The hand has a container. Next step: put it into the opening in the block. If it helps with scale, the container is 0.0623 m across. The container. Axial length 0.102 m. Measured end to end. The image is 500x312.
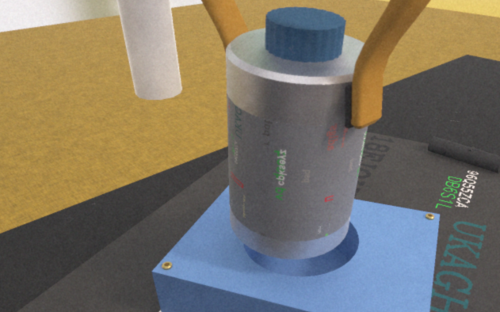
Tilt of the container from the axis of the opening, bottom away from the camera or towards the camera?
Away

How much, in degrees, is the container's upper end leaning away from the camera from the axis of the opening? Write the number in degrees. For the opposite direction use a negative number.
-4

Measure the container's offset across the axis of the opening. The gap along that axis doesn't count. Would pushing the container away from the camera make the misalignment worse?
No

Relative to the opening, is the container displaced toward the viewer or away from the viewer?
Toward the viewer

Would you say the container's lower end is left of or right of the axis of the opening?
Left

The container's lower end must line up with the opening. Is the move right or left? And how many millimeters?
Right, 6 mm

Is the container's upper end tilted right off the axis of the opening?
Yes
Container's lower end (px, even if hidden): (289, 219)
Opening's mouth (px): (300, 236)
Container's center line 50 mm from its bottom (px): (296, 136)
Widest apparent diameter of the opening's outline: 116 px
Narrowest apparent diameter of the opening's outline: 72 px
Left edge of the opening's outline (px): (243, 236)
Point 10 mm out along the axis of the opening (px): (301, 222)
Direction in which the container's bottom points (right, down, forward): [-0.07, 0.80, 0.60]
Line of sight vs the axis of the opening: 52°
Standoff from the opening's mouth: 16 mm
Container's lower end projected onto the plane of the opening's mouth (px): (289, 242)
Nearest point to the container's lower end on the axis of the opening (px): (301, 213)
